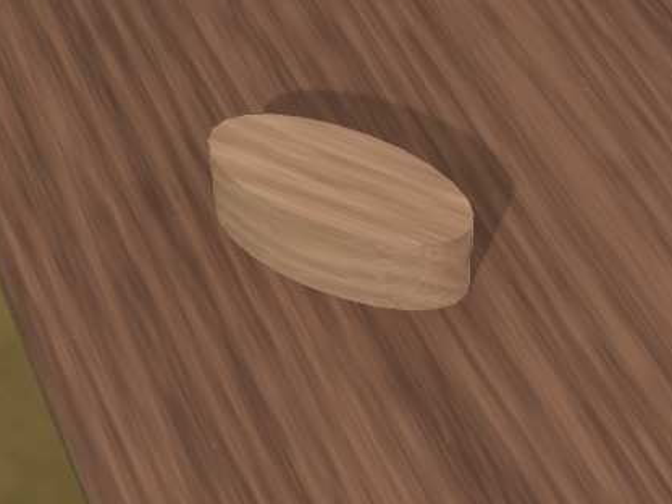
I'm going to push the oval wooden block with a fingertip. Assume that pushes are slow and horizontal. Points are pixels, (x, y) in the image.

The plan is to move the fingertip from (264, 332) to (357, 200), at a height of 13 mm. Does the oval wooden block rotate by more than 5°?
No
